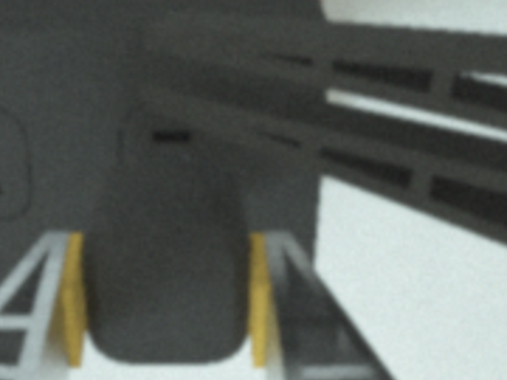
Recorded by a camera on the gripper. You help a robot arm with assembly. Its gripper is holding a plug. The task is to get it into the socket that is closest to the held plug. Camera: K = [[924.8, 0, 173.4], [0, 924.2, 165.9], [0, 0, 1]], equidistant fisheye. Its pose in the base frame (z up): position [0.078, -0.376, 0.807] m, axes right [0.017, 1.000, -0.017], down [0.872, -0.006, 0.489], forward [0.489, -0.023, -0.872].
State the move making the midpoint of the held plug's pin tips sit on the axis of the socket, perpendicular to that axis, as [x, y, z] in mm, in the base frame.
[0.8, 0.0, 0.0]
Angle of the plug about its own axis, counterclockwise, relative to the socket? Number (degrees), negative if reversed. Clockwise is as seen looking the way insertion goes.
0
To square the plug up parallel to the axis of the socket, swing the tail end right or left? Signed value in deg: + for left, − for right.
0
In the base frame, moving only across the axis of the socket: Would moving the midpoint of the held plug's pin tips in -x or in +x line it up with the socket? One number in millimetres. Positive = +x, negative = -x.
0.8
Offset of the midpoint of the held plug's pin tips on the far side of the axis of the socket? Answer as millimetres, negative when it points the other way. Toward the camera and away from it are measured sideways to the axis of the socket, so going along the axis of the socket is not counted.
-0.8
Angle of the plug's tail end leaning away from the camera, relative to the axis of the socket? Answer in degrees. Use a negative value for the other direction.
0
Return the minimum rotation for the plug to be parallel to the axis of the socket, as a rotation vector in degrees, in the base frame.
[0, 0, 0]
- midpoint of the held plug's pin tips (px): (171, 177)
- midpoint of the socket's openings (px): (172, 164)
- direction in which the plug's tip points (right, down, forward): [0.02, -0.49, 0.87]
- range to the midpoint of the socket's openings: 19.6 cm
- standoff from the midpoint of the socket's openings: 7.1 mm
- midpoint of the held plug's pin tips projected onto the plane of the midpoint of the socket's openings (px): (172, 161)
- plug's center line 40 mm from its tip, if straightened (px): (167, 296)
